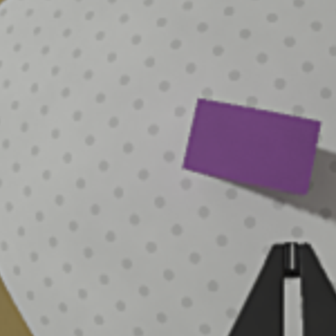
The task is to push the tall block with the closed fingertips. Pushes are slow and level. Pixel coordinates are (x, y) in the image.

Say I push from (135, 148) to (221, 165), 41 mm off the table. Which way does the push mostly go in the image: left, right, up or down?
right

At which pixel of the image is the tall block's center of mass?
(257, 154)

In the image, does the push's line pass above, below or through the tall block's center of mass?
Below it

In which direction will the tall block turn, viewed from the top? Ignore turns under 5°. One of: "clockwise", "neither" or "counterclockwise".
counterclockwise
